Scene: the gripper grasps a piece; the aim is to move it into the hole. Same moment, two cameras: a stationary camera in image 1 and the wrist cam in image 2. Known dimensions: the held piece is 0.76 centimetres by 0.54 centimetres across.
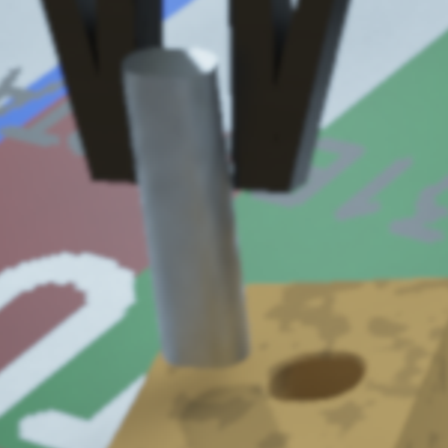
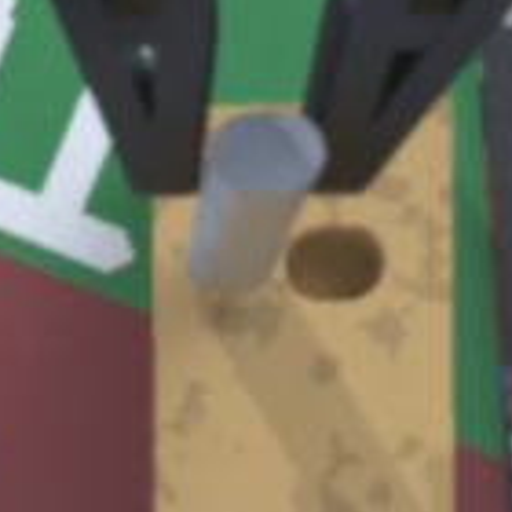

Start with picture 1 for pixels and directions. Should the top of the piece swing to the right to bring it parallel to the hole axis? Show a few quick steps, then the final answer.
Lower end at (207, 351)
20 mm back along its center line: (179, 139)
If it were straight, that would be at (142, 152)
The difference has a component of 39.6 px to the right
At about 12.6 px/mm, that's 39.6 / 12.6 = 3.1 mm
Its top leans asin(3.1 / 20) = 9° that way, so its lower end points to the left
Answer: no
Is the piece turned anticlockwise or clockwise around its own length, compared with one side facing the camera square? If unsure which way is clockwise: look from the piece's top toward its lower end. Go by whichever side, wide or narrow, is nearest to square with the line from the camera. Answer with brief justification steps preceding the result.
Across its lower end, its midline runs from (164, 348) to (249, 355)
Square to the camera, that would run from (162, 357) to (251, 346)
So it's rolled about 23° clockwise
Answer: clockwise
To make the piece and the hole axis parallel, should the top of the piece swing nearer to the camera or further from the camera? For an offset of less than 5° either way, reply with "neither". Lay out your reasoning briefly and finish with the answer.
If it were straight, the piece would be seen about 58° from end-on
It's seen about 61° from end-on
Its top leans 61 - 58 = 3° further from the camera, so its lower end points nearer to the camera
Answer: neither
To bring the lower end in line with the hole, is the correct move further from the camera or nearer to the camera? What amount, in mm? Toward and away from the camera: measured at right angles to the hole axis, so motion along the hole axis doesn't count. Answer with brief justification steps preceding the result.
Lower end at (207, 351), hole at (314, 376)
Gap along the axis ≈ 2.8 mm
Pushed straight in, it lands at (215, 378)
Its miss has a component of 26.9 px further from the camera
Scale that way ≈ 6.47 px/mm
Offset = 26.9 / 6.47 = 4.2 mm
Answer: nearer, 4.2 mm
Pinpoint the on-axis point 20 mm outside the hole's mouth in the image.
(254, 178)
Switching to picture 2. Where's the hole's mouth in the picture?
(334, 265)
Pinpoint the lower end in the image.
(229, 262)
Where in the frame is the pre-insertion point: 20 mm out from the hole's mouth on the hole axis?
(347, 222)
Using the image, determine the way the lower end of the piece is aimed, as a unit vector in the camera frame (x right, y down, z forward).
[0.02, 0.10, 1.00]
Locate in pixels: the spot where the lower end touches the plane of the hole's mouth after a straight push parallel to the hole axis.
(230, 267)
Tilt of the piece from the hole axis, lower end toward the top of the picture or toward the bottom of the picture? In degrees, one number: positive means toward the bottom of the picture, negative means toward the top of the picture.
+6
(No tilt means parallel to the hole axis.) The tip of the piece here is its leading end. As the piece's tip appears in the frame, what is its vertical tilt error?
Tip tilted down
